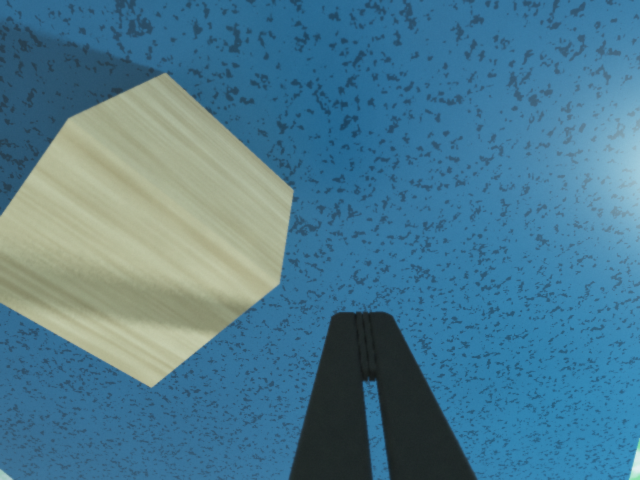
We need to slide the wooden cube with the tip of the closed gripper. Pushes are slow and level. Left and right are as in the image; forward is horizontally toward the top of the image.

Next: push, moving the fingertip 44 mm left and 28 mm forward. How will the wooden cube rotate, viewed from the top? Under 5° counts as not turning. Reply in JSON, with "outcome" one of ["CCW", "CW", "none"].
{"outcome": "CCW"}

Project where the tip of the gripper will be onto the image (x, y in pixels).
[186, 227]

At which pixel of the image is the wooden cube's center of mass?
[158, 225]

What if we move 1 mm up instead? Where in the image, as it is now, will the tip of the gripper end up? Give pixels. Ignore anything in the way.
[361, 318]

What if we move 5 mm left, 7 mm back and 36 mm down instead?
[339, 264]
